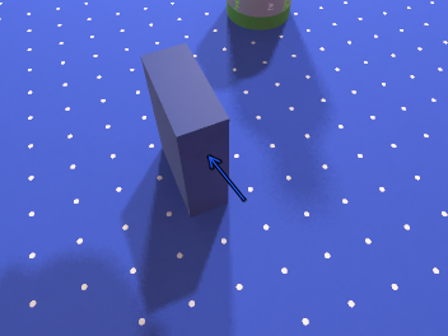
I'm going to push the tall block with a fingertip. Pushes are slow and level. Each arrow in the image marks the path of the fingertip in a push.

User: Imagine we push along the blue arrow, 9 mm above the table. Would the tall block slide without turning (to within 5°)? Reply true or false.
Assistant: true
